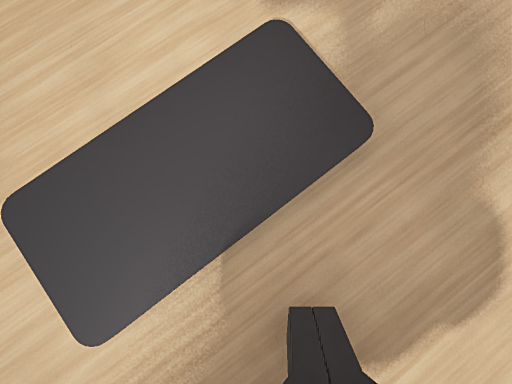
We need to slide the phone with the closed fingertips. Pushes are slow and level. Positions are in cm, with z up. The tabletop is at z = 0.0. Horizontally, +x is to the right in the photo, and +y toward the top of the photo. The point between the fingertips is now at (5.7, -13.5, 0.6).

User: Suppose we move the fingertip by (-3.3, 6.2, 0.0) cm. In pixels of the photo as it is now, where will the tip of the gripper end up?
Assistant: (236, 183)

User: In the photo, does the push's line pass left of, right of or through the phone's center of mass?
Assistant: Right of it

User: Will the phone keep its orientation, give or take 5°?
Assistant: No

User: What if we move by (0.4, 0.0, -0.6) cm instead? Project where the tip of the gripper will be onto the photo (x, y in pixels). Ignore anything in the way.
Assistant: (315, 318)
